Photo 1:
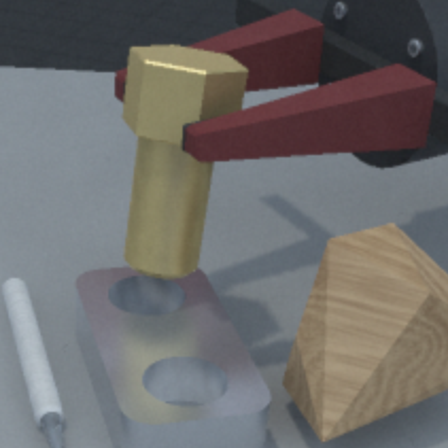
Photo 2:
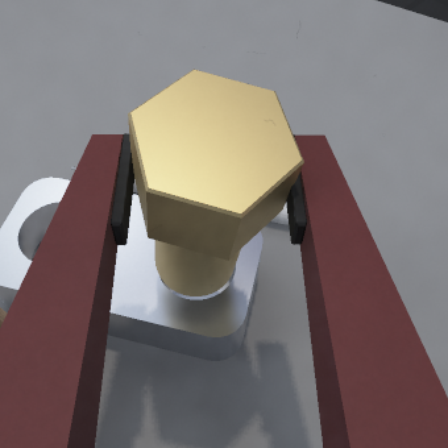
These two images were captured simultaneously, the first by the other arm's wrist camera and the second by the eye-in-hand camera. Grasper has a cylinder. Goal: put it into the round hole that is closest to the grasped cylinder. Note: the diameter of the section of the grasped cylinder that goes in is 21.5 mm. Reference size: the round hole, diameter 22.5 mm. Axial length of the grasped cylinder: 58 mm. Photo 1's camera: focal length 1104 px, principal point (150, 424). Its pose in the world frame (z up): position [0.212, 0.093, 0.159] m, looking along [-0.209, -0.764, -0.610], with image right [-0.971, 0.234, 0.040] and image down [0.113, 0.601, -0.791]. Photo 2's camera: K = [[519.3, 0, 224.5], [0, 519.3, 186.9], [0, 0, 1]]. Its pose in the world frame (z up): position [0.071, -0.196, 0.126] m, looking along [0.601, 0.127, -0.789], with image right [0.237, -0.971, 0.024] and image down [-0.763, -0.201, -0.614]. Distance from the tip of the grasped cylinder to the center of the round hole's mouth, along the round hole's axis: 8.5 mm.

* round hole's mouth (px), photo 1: (146, 295)
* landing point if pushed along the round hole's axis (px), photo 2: (195, 275)
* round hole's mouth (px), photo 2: (197, 264)
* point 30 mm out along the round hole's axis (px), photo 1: (150, 200)
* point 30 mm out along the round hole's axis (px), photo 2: (194, 202)
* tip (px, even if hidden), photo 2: (194, 260)
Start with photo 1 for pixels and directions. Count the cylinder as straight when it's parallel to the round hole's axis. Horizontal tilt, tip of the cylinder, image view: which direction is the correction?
Right
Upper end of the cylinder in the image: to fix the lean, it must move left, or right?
left
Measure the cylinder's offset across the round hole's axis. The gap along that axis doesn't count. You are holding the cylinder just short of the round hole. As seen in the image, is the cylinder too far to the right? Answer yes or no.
Yes
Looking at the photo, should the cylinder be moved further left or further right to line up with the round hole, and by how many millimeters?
Further left, 3.4 mm
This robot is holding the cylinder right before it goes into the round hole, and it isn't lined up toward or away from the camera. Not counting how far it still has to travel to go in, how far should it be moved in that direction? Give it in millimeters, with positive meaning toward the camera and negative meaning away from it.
+1.5 mm
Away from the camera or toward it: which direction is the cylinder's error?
Away from the camera.
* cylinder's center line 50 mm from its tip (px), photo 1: (184, 89)
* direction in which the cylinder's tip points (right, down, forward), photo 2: [-0.11, 0.49, 0.86]
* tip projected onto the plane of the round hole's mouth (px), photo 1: (158, 292)
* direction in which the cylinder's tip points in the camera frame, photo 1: [-0.12, 0.87, 0.49]
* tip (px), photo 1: (160, 267)
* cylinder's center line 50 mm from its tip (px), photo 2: (211, 161)
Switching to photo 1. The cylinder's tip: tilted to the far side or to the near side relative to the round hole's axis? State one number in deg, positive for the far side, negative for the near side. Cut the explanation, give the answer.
-8
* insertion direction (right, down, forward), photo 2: [-0.02, 0.61, 0.79]
